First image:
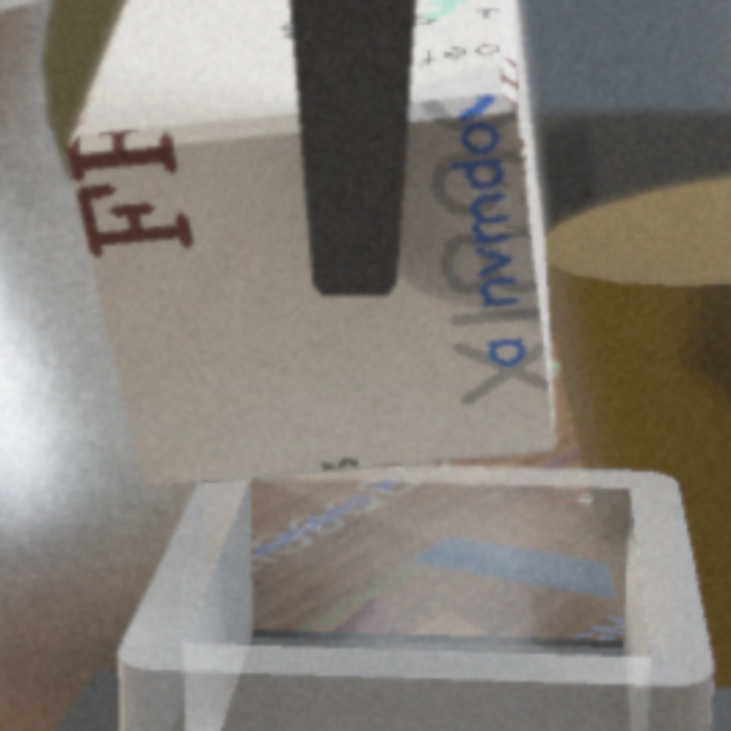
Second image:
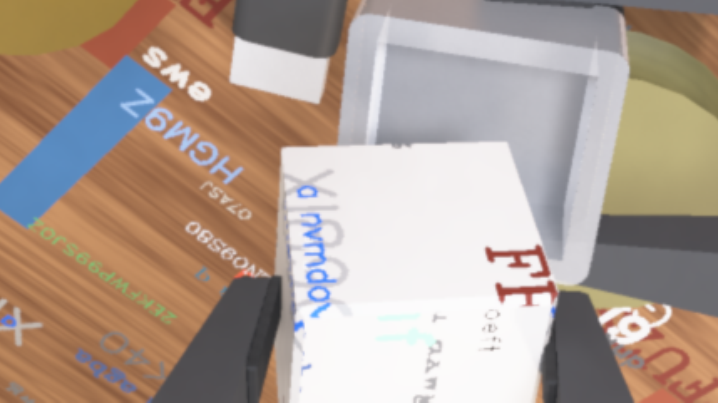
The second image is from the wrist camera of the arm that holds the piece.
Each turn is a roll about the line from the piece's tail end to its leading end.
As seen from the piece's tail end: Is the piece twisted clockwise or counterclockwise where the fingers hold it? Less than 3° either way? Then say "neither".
clockwise
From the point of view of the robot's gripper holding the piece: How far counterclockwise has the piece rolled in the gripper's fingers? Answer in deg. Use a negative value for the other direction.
-5
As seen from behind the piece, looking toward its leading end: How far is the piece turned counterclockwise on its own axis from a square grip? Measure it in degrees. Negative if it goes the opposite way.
-5
